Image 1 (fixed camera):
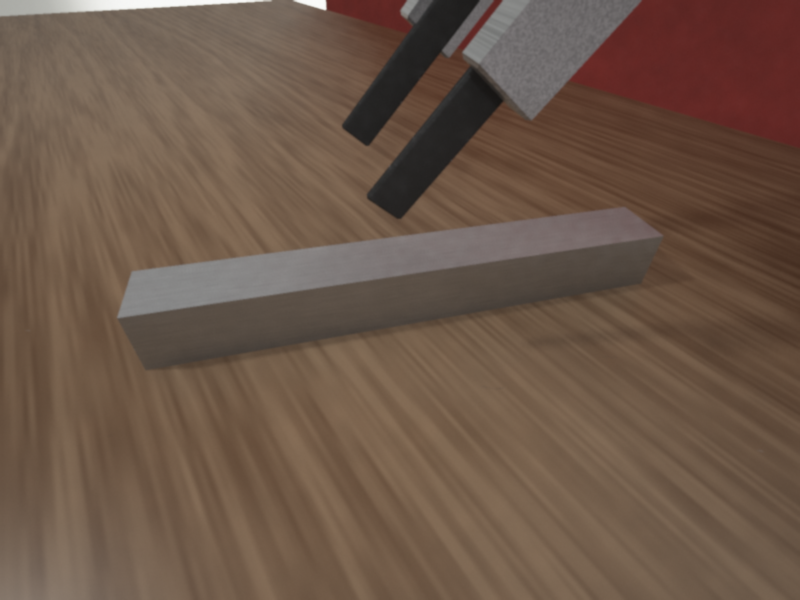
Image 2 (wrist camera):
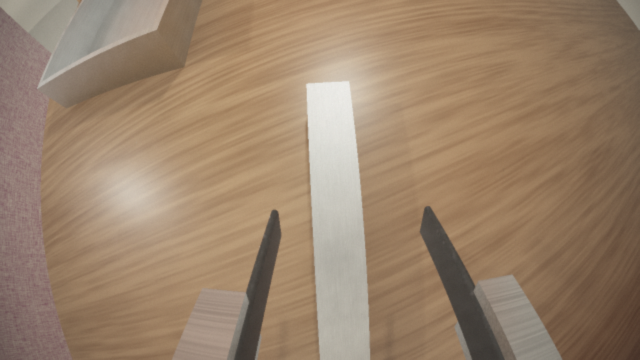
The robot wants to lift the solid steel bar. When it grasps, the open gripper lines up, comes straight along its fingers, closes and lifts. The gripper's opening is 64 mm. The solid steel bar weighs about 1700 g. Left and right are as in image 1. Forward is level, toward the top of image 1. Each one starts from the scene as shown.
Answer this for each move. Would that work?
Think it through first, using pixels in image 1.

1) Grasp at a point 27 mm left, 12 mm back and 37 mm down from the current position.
Open fingertips: [301, 222] and [311, 308]
Their height above the table: 34 mm
Way in: clear.
The fingers overlap it by 2 mm from their tips.
They meet a corner or a slope.
That's too steep for friction to hold.
Answer: No

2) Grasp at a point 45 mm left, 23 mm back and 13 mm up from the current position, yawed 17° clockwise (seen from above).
Open fingertips: [186, 203] and [259, 125]
Their height above the table: 83 mm
Way in: clear.
Between the pads: nothing. They close 63 mm short of it.
Answer: No
